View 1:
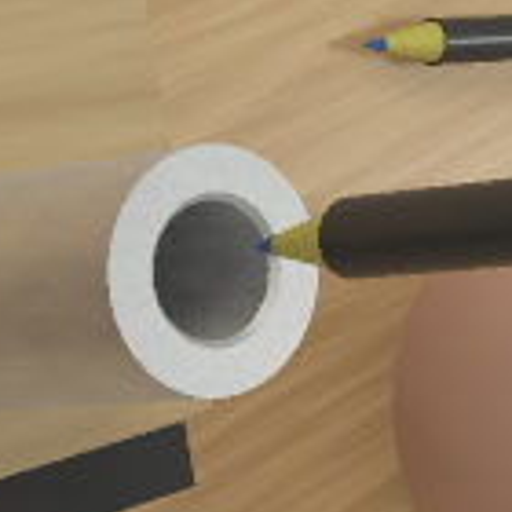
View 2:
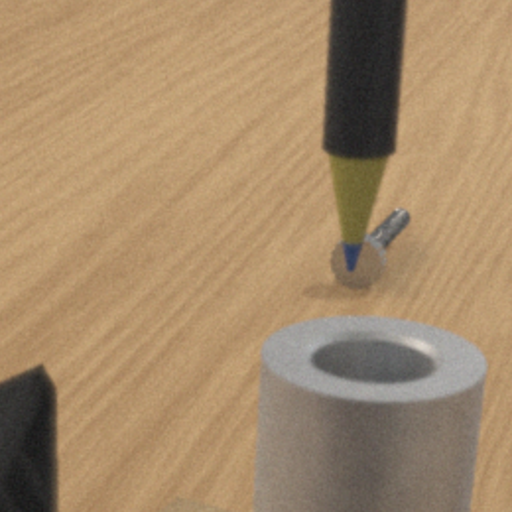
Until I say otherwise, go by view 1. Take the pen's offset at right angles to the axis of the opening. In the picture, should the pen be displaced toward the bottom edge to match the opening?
Yes
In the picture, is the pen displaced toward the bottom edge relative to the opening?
No
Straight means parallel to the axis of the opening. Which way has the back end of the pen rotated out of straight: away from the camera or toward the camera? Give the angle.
Toward the camera, 1.7°
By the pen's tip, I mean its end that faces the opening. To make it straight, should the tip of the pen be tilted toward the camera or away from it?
The tip should be tilted 1.7° toward the camera.
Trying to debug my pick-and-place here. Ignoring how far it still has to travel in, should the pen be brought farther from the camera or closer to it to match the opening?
Farther
